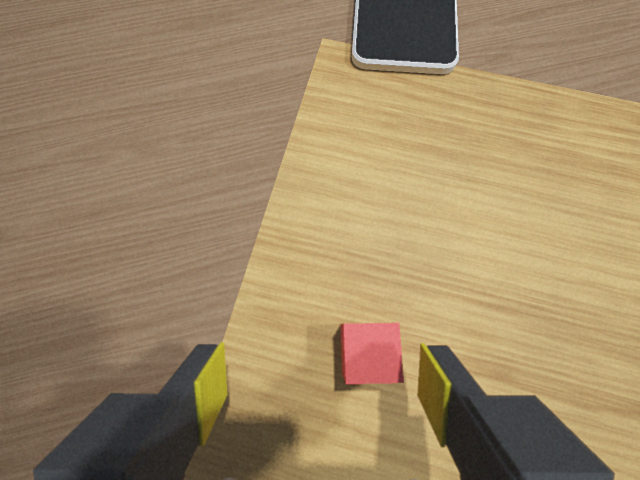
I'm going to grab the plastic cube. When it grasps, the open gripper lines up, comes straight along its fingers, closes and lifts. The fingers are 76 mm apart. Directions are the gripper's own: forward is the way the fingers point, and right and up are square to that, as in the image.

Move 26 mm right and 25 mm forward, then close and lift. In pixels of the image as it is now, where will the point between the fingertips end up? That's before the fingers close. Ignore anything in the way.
(376, 339)

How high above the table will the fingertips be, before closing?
19 mm

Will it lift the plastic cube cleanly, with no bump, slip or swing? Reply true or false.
true
